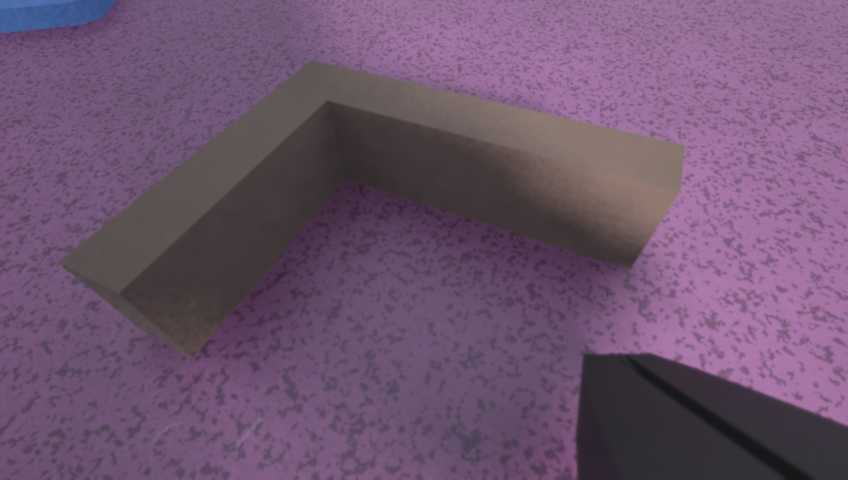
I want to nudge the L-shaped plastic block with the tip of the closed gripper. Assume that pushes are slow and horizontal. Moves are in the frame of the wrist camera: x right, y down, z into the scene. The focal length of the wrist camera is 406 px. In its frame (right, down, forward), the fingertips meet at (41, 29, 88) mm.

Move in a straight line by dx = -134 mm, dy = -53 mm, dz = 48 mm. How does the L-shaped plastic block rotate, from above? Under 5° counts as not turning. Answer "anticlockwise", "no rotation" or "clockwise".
clockwise

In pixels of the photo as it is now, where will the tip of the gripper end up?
(143, 167)

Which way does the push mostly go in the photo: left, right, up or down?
left

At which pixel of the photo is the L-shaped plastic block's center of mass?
(378, 176)

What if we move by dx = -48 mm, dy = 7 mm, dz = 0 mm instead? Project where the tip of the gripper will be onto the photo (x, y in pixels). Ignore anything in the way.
(388, 405)

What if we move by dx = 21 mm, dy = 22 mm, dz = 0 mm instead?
(711, 477)
